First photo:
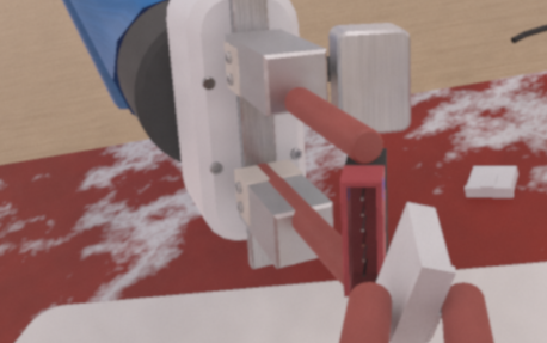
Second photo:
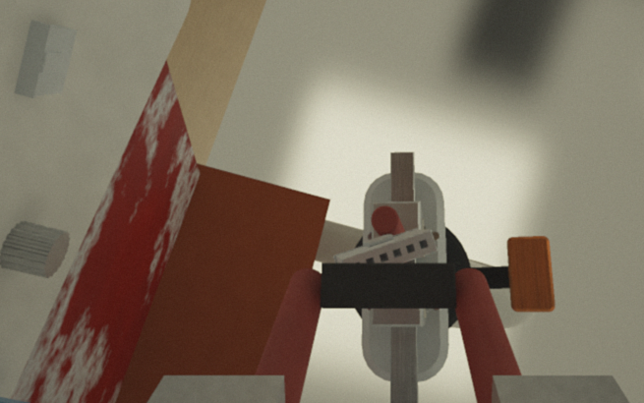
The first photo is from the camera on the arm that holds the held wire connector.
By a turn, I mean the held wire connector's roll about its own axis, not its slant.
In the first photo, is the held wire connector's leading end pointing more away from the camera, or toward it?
Away
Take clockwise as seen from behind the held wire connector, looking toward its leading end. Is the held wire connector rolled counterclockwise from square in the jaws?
No
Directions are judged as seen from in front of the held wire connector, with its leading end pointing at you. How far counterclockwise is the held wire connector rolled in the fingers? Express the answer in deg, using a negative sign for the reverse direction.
19
